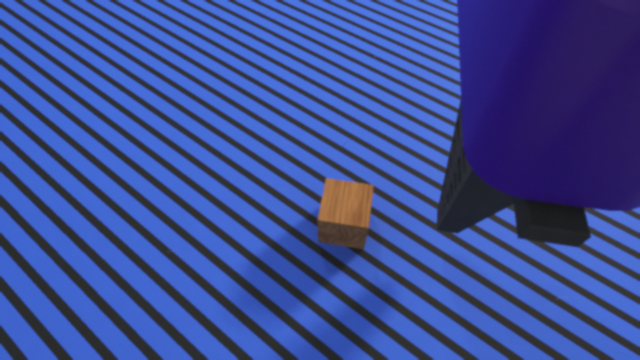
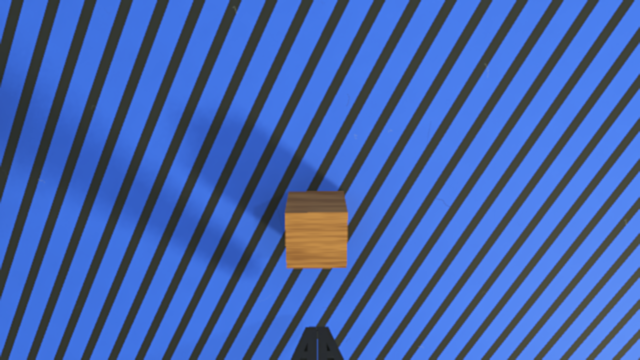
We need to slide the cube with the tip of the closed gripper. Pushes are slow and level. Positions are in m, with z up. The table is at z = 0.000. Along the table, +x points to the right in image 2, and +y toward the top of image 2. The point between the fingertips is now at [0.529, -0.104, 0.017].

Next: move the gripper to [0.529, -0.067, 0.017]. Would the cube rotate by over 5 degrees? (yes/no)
no

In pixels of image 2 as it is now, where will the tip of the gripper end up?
[316, 254]

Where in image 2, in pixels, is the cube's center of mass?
[316, 228]

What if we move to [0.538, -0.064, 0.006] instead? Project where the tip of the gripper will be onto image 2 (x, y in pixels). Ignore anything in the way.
[338, 235]

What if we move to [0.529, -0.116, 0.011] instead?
[317, 348]
